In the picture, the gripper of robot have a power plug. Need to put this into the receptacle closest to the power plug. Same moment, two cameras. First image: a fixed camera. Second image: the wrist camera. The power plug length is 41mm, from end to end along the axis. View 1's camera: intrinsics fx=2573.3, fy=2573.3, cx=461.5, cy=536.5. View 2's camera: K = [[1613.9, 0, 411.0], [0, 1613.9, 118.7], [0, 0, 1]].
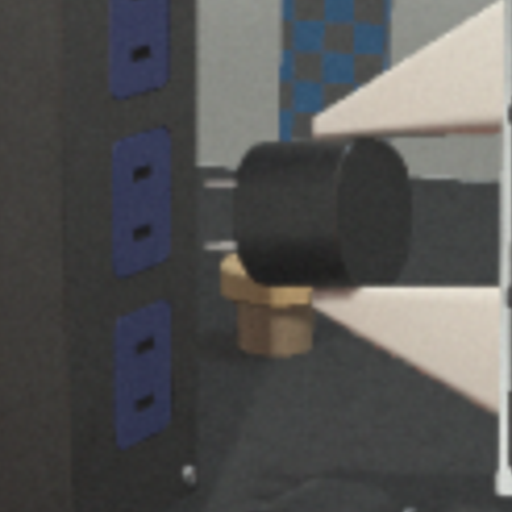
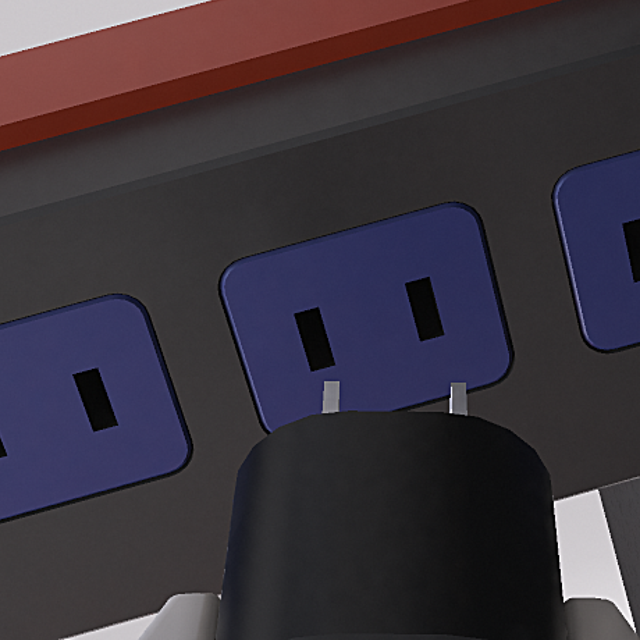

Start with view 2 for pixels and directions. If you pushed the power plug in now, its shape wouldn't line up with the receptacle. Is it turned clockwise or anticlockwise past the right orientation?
It's turned clockwise past it.
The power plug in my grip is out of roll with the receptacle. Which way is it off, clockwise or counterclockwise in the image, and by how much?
Clockwise, by 13°.
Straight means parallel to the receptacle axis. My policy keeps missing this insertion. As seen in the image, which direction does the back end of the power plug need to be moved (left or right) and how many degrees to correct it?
Right, 10 degrees
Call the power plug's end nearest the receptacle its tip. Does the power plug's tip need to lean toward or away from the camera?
It needs to lean away from the camera.
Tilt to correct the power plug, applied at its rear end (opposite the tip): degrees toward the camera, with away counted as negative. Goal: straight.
9°
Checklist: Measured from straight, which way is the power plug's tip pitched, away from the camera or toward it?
The tip is pitched 9° toward the camera.
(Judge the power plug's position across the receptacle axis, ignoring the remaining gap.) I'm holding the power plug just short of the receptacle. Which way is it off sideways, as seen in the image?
Right.
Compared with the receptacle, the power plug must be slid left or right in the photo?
Left
